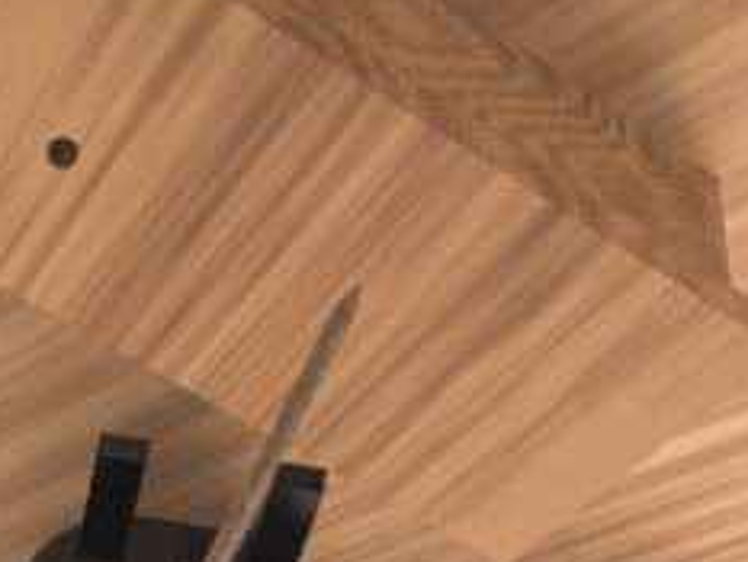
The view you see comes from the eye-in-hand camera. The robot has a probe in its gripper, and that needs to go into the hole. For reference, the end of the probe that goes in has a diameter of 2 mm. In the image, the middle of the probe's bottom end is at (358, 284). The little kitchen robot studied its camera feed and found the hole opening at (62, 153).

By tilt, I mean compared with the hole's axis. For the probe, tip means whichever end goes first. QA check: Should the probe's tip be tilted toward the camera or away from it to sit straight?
The tip should be tilted 12° away from the camera.

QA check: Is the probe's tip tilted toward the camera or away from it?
The tip is tilted 12° toward the camera.

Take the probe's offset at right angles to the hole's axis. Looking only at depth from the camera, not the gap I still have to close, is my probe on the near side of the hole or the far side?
It's on the far side.

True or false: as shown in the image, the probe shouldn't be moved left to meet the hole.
False

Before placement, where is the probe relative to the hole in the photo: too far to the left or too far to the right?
It's too far to the right.

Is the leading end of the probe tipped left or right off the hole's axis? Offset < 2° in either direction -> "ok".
right

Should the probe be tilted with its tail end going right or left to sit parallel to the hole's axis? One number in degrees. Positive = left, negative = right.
-16
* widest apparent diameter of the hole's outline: 33 px
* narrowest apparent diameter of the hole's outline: 32 px
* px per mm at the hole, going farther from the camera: 10.2
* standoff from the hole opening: 0.86 cm
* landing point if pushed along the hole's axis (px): (363, 226)
